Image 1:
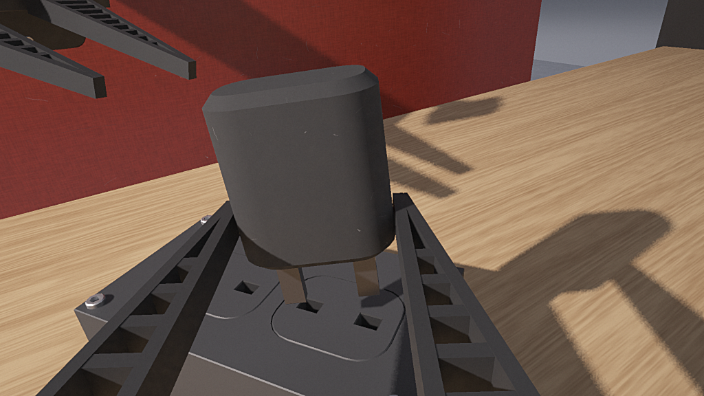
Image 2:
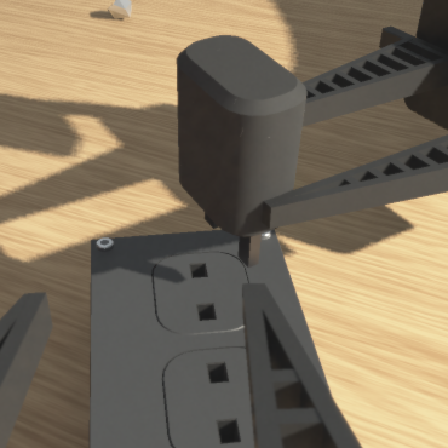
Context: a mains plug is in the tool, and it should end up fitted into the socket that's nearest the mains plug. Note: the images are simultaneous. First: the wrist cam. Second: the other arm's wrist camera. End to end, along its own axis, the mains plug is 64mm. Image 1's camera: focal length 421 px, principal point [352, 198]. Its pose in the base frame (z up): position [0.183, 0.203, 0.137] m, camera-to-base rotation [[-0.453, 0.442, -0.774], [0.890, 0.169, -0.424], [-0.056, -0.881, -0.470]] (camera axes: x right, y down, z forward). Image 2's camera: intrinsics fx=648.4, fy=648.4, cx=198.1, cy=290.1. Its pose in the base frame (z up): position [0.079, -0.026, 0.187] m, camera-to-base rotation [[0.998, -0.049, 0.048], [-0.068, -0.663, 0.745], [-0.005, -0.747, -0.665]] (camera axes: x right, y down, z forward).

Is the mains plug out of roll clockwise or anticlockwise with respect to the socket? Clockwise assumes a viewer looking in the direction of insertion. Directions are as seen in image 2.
Anticlockwise

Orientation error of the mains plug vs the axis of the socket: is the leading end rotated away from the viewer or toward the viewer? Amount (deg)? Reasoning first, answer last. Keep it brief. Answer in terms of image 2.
If it were straight, the mains plug would be seen about 53° from end-on
It's seen about 47° from end-on
Its tail end leans 53 - 47 = 6° toward the viewer, so its leading end points away from the viewer
Answer: Away, 6 deg

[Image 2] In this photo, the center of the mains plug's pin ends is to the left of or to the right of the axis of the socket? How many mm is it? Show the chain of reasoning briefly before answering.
Leading end at [230, 241], socket at [202, 290]
Gap along the axis ≈ 17.1 mm
Pushed straight in, it lands at [229, 279]
Its miss has a component of 26.7 px to the right
Scale that way ≈ 2.82 px/mm
Offset = 26.7 / 2.82 = 9.5 mm
Answer: Right, 9.5 mm

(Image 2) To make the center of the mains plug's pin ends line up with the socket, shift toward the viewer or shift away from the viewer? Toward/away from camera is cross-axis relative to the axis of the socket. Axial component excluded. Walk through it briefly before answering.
Image 2: leading end at [230, 241], socket at [202, 290]
Image 1: leading end at [332, 296], socket at [338, 312]
Let g be the gap along the axis, d the offset away from image 2's camera, and s the offset to the right in image 2
s ≈ 9.5 mm
In image 2 it looks 16.5 mm out along the axis: 0.75 g + 0.66 d - 0.02 s = 16.5
In image 1 it looks 4.9 mm out along the axis: 0.73 g - 0.42 d - 0.54 s = 4.9
Solving: g = 17.1 mm, d = 5.8 mm
Answer: Toward
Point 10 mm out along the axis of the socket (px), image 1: [336, 290]
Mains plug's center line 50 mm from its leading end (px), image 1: [300, 137]
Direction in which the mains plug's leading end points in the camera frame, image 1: [0.14, 0.89, 0.43]
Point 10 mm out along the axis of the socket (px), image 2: [202, 268]
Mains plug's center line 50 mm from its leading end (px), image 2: [237, 112]
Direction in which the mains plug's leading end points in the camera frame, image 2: [0.00, 0.68, 0.73]
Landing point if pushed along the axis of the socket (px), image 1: [337, 337]

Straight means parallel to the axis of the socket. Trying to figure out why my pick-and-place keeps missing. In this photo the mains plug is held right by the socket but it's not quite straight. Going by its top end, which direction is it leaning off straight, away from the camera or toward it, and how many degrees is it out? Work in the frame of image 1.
Away from the camera, 3°

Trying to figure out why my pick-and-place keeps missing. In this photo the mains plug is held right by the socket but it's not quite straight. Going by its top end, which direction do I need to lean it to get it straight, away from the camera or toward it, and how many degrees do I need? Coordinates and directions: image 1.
Toward the camera, 3°

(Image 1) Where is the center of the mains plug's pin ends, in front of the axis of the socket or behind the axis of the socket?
In front
